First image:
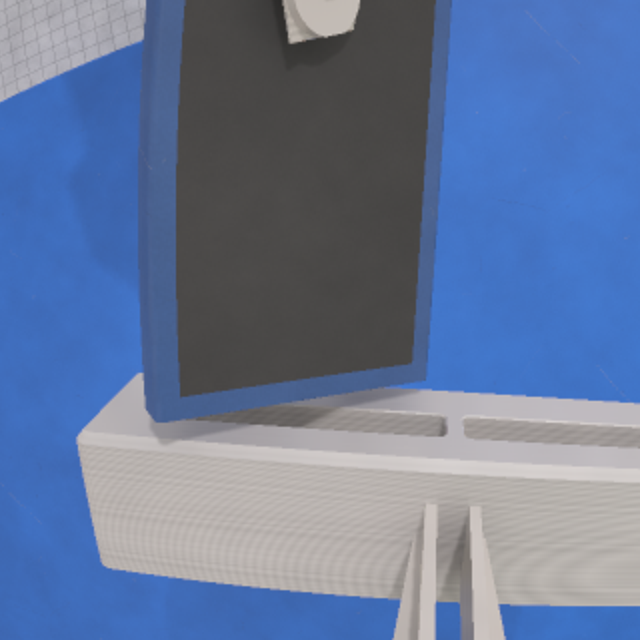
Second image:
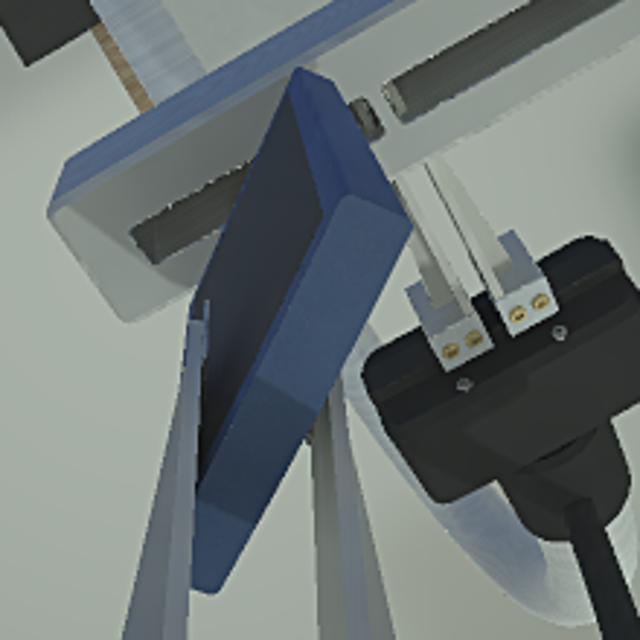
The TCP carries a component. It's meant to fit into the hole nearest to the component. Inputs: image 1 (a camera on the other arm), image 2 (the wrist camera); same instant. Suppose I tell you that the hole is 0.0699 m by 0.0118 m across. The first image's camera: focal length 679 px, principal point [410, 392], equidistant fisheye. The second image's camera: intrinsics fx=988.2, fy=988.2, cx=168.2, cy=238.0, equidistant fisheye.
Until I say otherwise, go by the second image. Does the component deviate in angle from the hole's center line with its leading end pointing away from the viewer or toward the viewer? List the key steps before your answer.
Leading end at [260, 200]
50 mm back along its center line: [265, 271]
If it were straight, that would be at [275, 287]
The difference has a component of 17.2 px toward the viewer
At about 4.48 px/mm, that's 17.2 / 4.48 = 3.8 mm
Its tail end leans asin(3.8 / 50) = 4° that way, so its leading end points away from the viewer
Answer: Away

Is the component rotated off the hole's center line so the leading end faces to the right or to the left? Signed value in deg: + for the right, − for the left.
+2

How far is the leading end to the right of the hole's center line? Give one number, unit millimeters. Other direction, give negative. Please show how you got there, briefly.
Leading end at [260, 200], hole at [256, 183]
Gap along the axis ≈ 6.8 mm
Pushed straight in, it lands at [258, 190]
Its miss has a component of 0.9 px to the right
Scale that way ≈ 3.93 px/mm
Offset = 0.9 / 3.93 = 0.2 mm
Answer: +0.2

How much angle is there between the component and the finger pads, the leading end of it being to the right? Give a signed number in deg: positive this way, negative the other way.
+1

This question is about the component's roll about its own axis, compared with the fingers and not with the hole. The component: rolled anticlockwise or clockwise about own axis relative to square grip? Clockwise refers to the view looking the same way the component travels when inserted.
Clockwise

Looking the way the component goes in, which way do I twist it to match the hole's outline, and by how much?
Clockwise, 36°

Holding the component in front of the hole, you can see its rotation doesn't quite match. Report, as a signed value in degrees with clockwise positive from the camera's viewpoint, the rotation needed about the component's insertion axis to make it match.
+36 degrees

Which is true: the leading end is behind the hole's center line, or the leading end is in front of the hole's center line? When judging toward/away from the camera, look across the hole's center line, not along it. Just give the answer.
Behind

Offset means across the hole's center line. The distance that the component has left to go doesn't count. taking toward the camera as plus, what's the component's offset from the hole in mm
-2.1 mm
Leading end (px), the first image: [294, 392]
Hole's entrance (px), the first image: [298, 415]
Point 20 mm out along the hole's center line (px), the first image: [298, 336]
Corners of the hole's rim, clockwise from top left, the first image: [169, 396], [445, 414], [446, 436], [153, 416]
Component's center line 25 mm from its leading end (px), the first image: [296, 286]
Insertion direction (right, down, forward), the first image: [-0.06, 0.91, 0.40]
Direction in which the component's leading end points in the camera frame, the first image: [-0.06, 0.94, 0.33]
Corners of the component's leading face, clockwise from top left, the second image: [295, 64], [337, 82], [226, 325], [187, 309]
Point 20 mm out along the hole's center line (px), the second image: [261, 211]
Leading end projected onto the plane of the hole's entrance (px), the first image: [295, 419]

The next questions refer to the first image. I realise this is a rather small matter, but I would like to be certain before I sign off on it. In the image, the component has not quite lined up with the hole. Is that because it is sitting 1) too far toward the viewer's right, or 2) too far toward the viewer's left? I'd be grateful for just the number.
2
